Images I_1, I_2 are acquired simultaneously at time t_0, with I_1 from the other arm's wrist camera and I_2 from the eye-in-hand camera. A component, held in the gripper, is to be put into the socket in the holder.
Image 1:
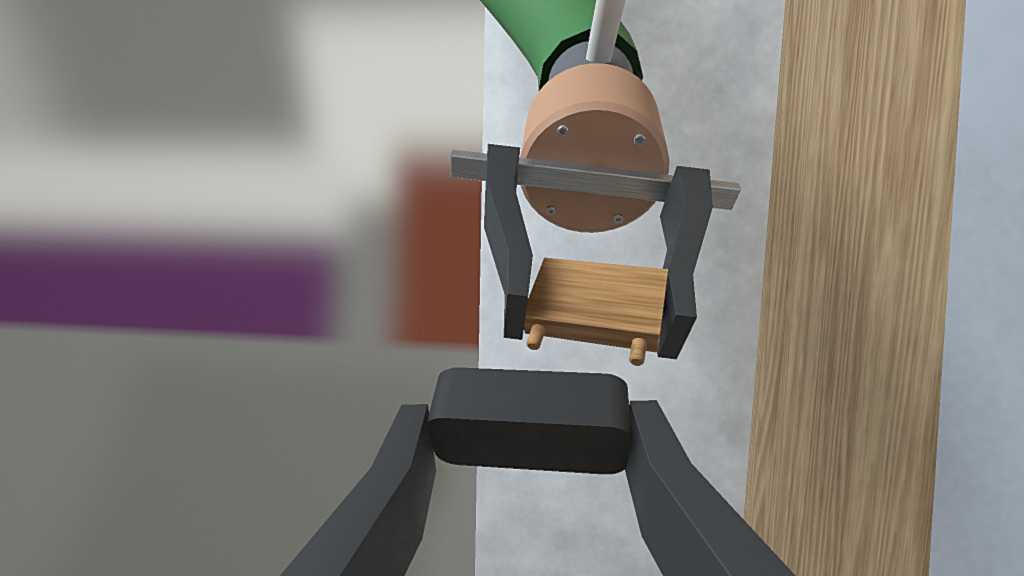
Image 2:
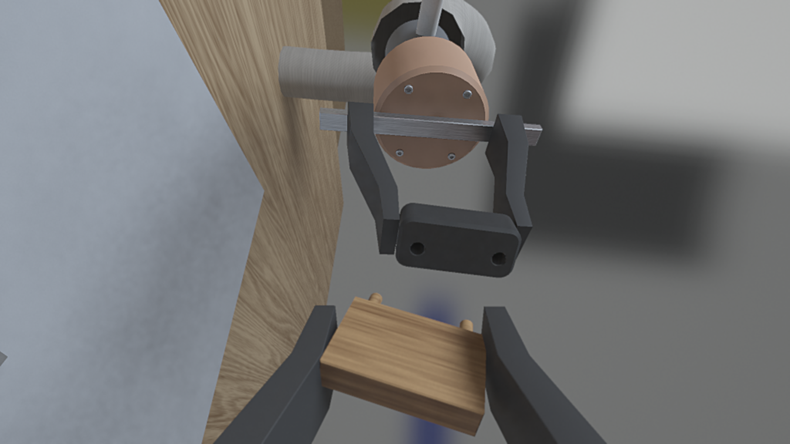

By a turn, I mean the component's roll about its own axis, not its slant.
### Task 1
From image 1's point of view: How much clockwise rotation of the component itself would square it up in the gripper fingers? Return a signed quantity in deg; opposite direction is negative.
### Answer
+12
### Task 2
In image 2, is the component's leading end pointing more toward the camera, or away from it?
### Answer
away
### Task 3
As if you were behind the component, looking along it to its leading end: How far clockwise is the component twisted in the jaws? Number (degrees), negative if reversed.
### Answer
+12
